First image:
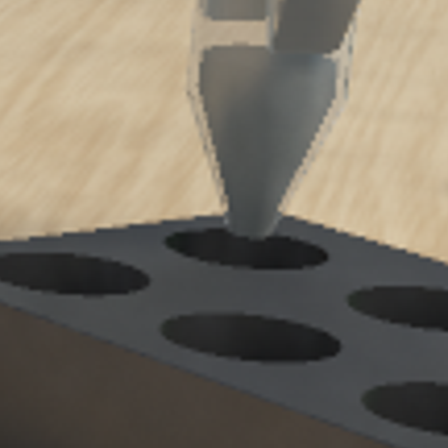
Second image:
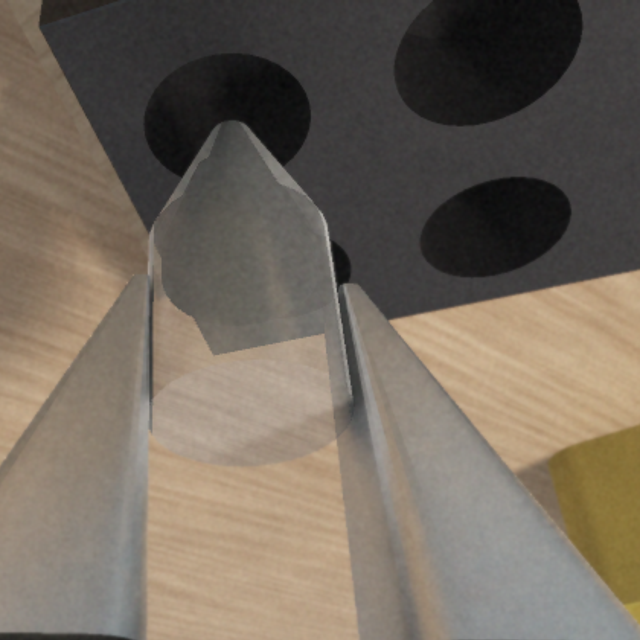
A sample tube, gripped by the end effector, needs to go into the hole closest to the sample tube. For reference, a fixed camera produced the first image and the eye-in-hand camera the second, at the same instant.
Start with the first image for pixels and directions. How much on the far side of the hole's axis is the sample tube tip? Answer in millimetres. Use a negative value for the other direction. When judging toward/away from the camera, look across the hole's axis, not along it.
0
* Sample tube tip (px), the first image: [249, 233]
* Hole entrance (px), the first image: [246, 248]
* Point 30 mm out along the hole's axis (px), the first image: [265, 84]
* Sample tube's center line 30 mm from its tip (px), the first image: [268, 68]
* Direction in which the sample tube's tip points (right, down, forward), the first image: [-0.05, 0.96, 0.28]
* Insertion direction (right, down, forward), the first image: [-0.05, 0.96, 0.28]
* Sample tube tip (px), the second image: [230, 136]
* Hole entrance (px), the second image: [227, 125]
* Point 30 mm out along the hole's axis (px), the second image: [235, 254]
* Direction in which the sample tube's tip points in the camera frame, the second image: [-0.01, -0.83, 0.56]
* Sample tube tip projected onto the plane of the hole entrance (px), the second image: [229, 125]
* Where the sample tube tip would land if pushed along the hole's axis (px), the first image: [247, 249]
